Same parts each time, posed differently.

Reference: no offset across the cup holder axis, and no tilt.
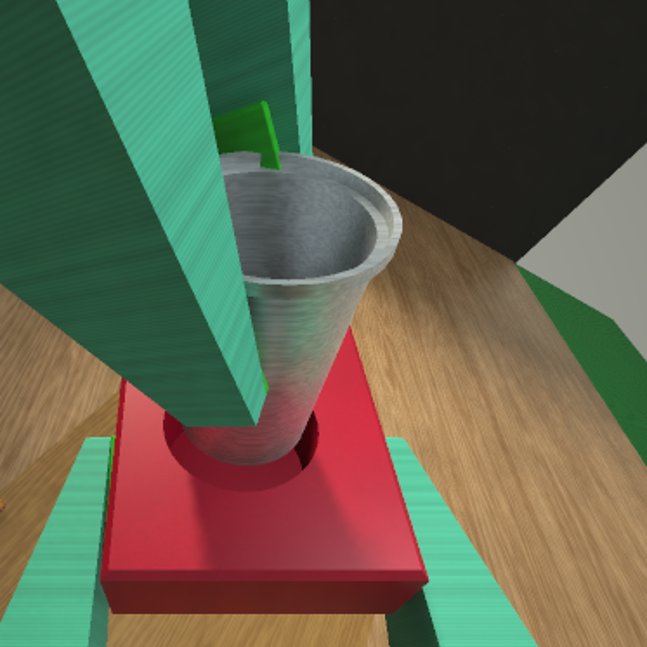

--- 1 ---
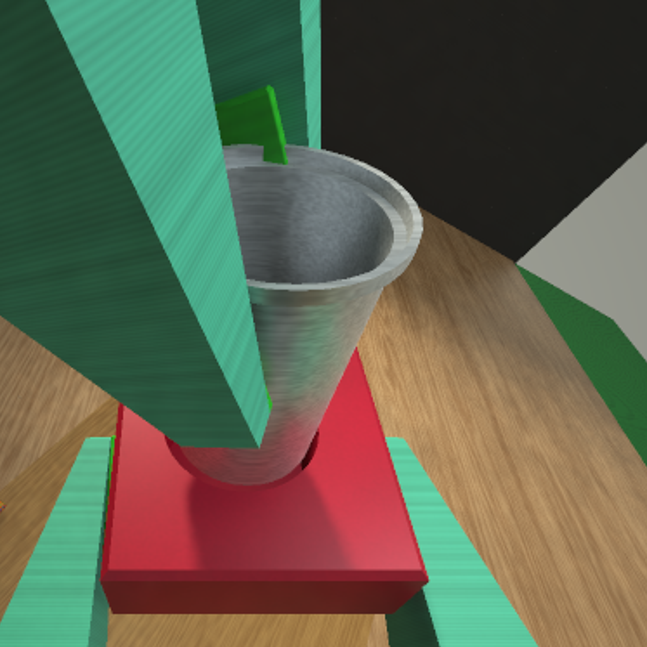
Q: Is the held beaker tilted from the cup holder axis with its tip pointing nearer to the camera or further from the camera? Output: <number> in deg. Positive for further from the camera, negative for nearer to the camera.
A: -1
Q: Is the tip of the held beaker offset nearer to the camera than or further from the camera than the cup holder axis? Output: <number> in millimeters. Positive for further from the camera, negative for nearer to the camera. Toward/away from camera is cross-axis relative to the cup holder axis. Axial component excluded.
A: -6.4

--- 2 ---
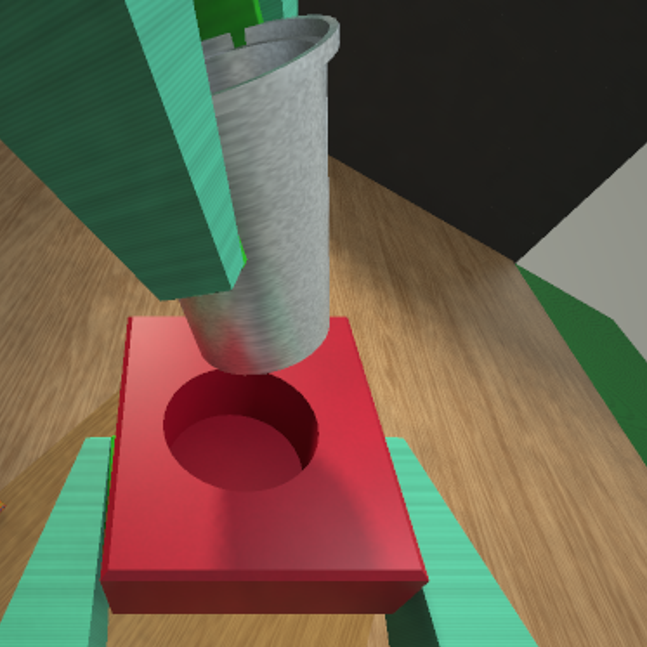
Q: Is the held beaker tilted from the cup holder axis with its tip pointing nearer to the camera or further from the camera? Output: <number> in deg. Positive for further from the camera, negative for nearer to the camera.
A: -3
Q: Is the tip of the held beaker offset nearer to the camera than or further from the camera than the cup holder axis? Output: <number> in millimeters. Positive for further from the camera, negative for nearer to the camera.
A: 9.7
